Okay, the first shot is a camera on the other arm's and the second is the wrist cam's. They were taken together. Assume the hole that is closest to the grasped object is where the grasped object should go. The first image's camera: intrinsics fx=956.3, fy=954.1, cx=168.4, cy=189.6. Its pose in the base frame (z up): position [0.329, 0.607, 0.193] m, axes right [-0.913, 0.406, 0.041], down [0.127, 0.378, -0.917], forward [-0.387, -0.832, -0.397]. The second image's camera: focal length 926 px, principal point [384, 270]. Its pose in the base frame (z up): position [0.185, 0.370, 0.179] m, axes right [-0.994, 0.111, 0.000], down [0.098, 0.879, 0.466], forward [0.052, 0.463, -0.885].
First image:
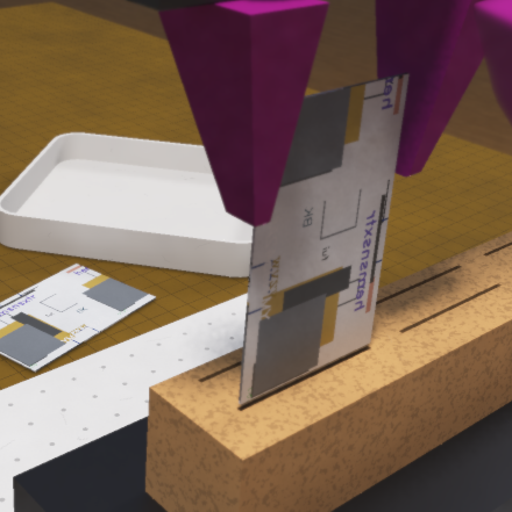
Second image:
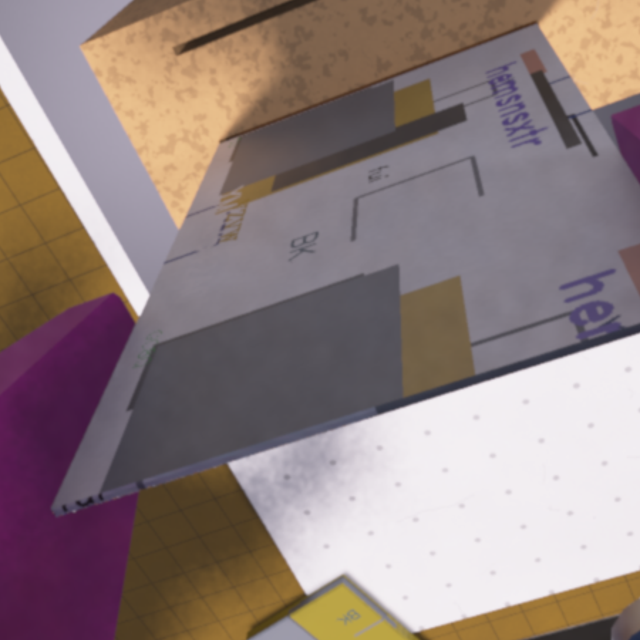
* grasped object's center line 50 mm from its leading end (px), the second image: [369, 219]
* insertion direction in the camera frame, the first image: [-0.04, 0.92, 0.40]
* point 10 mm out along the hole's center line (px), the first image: [311, 347]
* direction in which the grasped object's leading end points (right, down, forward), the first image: [-0.04, 0.92, 0.40]
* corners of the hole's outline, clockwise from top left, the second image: [222, 139], [532, 21], [535, 30], [226, 147]

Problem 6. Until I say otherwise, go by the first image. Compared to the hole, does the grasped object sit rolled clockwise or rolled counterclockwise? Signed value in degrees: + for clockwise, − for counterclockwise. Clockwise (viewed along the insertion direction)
0
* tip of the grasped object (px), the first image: [307, 371]
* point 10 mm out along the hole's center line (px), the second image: [374, 105]
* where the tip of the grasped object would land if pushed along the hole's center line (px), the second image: [374, 85]
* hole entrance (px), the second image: [374, 86]
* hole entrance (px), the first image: [307, 376]
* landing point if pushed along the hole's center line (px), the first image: [307, 376]
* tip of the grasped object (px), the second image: [374, 88]

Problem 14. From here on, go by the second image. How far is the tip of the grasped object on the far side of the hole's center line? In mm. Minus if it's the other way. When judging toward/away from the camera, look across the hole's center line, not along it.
0

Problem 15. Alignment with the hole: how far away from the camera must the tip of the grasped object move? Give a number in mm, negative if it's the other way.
0
